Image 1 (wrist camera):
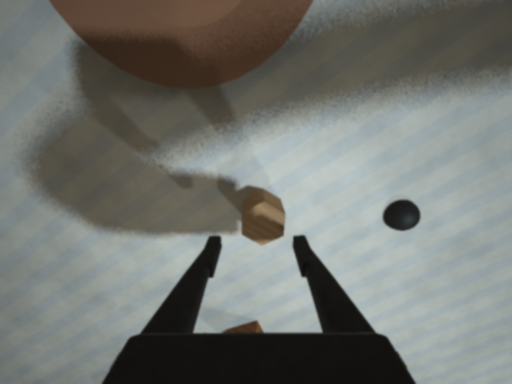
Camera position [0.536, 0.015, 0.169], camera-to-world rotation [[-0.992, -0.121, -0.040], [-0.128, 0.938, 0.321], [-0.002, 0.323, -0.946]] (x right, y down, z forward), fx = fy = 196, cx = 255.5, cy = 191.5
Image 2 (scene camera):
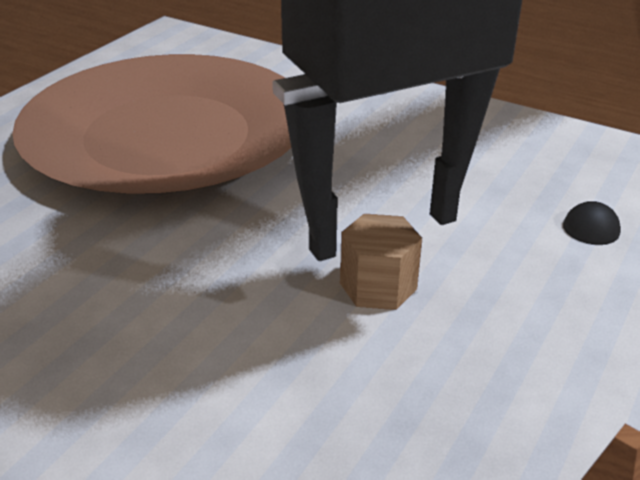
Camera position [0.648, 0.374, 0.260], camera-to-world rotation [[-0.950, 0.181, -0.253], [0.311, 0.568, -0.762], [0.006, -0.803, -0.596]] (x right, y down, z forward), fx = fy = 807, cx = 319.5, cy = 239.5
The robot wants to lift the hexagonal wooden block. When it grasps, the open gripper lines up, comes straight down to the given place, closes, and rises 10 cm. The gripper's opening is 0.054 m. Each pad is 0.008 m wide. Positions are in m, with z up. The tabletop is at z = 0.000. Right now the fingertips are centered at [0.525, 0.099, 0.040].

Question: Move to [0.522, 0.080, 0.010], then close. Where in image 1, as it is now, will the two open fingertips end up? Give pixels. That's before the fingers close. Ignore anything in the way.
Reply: [232, 204] and [294, 203]

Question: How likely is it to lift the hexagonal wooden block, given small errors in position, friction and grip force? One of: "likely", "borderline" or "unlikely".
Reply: likely

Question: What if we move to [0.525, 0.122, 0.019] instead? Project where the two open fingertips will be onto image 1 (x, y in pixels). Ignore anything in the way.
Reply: [223, 251] and [283, 250]

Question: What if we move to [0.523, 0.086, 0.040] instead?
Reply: [225, 227] and [298, 227]

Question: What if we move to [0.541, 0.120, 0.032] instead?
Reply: [202, 255] and [266, 255]

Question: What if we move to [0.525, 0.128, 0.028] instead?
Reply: [221, 262] and [283, 262]

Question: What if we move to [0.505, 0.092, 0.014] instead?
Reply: [250, 220] and [311, 220]

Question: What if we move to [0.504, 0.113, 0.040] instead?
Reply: [247, 260] and [315, 260]
